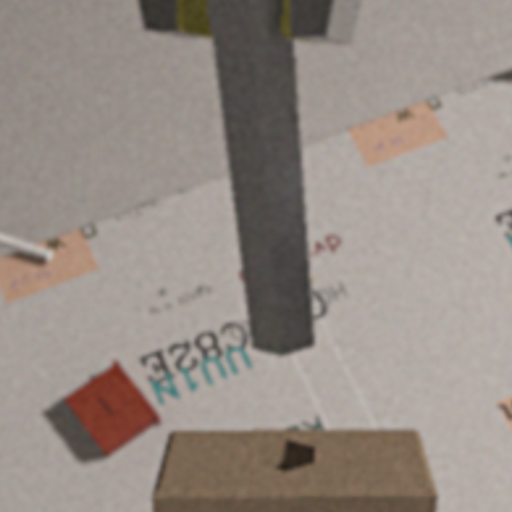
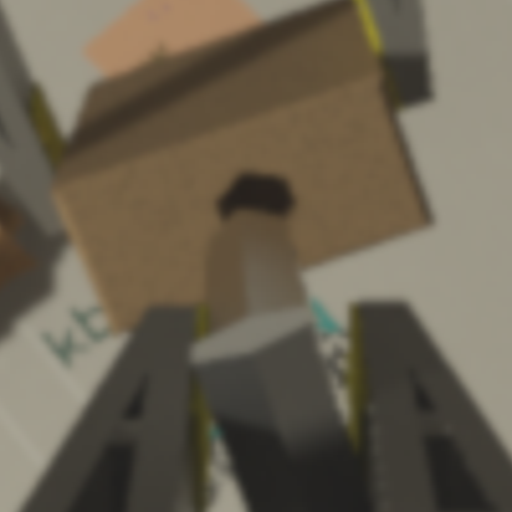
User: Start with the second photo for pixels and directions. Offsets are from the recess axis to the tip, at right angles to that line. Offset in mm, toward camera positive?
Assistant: 1.7 mm
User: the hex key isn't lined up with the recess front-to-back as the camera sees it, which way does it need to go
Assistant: back, away from the camera
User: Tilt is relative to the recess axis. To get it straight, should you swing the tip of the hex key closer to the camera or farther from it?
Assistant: closer
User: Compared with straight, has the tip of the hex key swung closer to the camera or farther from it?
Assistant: farther
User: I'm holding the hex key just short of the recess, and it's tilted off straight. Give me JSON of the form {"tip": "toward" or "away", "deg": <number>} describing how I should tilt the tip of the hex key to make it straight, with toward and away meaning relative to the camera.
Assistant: {"tip": "toward", "deg": 9}
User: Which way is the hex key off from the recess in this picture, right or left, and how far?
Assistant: Left, 0.7 mm
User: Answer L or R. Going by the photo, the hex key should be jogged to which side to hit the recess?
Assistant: R
